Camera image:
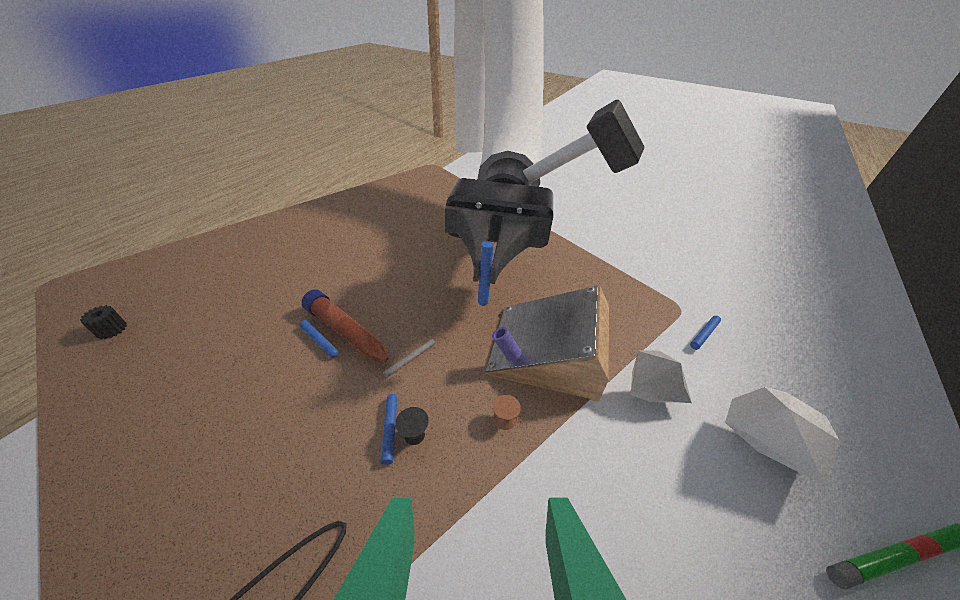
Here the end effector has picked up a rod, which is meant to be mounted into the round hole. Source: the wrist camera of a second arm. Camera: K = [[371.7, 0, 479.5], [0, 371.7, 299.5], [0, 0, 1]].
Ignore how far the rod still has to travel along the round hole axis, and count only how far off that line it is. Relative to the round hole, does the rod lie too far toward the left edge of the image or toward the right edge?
It lies too far toward the right edge.

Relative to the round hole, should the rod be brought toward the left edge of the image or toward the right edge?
It should be brought toward the left edge.

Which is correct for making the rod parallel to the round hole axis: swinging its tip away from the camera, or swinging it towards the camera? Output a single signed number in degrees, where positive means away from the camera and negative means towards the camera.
-15.4

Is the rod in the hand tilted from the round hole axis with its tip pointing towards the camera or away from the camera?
Away

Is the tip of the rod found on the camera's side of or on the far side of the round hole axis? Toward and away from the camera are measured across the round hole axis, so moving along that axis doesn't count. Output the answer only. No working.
Far side

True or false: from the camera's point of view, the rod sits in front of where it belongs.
False

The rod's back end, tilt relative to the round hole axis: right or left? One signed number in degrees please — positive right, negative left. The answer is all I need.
28.6

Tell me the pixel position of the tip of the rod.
(482, 304)

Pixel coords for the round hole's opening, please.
(499, 333)

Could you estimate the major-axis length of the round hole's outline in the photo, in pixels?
12

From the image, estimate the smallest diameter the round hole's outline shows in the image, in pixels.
7

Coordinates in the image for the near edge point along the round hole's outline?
(501, 336)

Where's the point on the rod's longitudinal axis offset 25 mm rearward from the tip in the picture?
(484, 277)

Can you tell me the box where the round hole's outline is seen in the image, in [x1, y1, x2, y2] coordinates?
[494, 328, 504, 337]

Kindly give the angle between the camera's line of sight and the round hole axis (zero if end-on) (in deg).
53.9

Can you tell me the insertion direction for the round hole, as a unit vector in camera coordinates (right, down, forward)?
[0.48, 0.72, 0.50]

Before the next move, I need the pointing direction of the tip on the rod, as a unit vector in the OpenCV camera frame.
[-0.06, 0.78, 0.63]

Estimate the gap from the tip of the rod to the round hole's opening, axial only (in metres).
0.0286

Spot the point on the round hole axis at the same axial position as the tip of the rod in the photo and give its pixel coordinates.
(482, 307)

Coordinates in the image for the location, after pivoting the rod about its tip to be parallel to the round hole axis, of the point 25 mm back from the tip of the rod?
(466, 279)

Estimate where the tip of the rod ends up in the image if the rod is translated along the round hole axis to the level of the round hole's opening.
(499, 330)
